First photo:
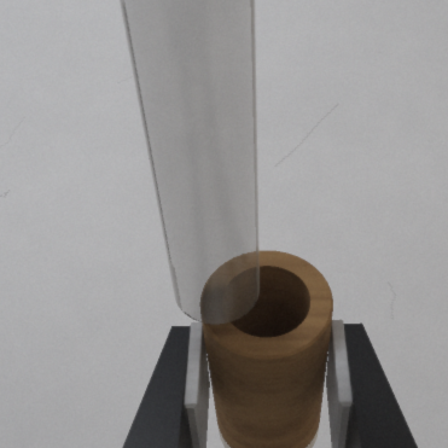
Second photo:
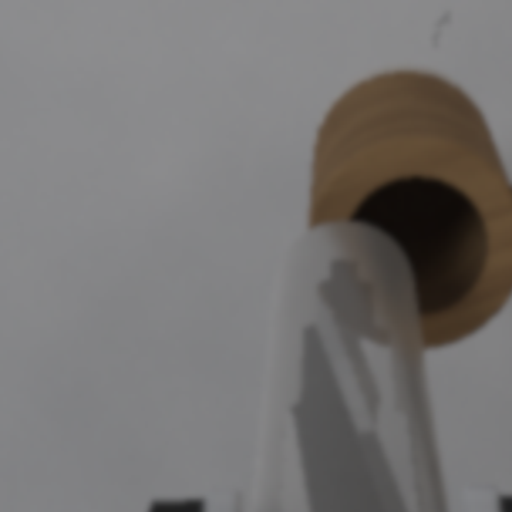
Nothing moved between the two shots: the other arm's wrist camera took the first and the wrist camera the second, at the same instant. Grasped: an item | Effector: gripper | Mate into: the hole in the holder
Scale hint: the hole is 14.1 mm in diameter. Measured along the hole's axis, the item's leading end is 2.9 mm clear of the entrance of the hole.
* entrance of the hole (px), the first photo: (266, 300)
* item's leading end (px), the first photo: (217, 292)
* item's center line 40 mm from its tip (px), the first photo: (195, 75)
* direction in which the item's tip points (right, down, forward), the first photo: [0.01, 0.59, 0.81]
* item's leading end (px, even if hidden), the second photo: (344, 286)
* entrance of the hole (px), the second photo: (416, 246)
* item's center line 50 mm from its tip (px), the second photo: (349, 471)
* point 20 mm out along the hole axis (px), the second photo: (424, 303)
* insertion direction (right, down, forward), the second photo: [-0.01, -0.30, 0.95]
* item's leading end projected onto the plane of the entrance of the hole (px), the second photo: (344, 278)
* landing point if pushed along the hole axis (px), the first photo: (218, 303)

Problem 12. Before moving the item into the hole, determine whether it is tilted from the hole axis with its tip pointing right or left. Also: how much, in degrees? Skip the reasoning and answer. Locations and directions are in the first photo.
0°

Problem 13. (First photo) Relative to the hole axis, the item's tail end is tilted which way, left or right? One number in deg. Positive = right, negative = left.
0

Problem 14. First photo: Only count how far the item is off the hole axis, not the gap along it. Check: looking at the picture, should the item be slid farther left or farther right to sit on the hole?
Farther right

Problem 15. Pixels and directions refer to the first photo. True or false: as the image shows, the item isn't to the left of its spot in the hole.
False
